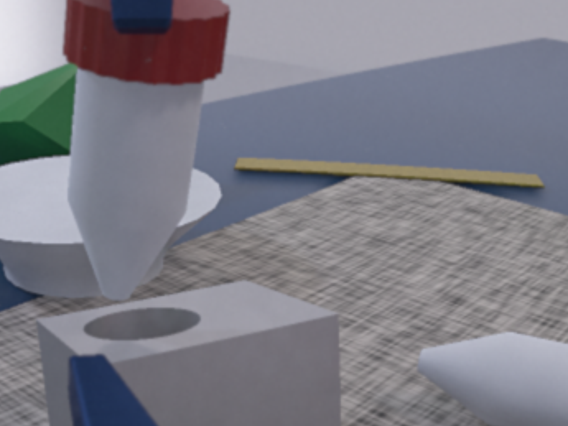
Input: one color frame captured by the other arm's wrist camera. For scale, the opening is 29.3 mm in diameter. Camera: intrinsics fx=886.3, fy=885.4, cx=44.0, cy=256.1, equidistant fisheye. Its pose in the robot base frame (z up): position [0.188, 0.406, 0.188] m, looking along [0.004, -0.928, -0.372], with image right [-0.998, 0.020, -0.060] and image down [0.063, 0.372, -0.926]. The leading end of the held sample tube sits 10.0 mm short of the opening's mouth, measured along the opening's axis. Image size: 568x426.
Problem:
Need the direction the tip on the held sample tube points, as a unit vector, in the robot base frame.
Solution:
[0.12, -0.14, -0.98]

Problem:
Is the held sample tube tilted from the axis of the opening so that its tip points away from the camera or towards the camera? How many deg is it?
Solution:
Away, 19°

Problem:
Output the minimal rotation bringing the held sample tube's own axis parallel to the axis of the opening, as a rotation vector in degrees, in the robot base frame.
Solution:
[19, 10, 1]

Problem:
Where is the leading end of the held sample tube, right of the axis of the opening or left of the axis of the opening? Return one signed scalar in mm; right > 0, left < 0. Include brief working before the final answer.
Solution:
Tip at (116, 292), opening at (142, 323)
Gap along the axis ≈ 10.0 mm
Pushed straight in, it lands at (120, 333)
Its miss has a component of 22.6 px left
Scale that way ≈ 4.12 px/mm
Offset = 22.6 / 4.12 = 5.5 mm
Final answer: -5.5

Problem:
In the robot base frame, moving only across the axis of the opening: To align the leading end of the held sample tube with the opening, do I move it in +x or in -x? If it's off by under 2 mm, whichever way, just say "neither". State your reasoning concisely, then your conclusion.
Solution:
Move right ≈ 5.5 mm, along [-1.00, 0.06, 0.07]
Move away from the camera ≈ 7.3 mm, along [-0.08, -0.98, -0.19]
x: 5.5 × -1.0 + 7.3 × -0.08 = -6.1 mm
Final answer: -x

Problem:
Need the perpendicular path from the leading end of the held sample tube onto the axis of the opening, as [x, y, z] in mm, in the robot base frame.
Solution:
[-6.0, -6.8, -1.0]

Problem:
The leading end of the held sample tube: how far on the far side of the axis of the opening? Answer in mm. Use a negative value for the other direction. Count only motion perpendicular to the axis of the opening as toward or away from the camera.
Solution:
-7.3

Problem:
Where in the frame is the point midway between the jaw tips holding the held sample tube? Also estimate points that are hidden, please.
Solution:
(143, 57)

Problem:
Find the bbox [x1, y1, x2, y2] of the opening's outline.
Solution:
[83, 307, 200, 340]

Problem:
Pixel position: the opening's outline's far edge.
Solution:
(139, 308)

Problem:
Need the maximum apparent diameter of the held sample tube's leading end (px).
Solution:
28 px

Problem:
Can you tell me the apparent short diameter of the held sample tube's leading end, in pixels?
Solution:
15 px

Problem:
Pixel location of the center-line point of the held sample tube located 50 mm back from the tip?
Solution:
(139, 91)

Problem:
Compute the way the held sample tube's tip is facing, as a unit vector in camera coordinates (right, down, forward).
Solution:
[-0.06, 0.87, 0.49]

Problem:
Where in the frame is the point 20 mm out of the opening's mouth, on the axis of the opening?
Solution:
(134, 243)

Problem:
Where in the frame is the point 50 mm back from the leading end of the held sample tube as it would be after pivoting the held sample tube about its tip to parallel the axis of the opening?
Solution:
(93, 80)

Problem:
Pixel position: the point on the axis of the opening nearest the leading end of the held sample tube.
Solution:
(138, 283)
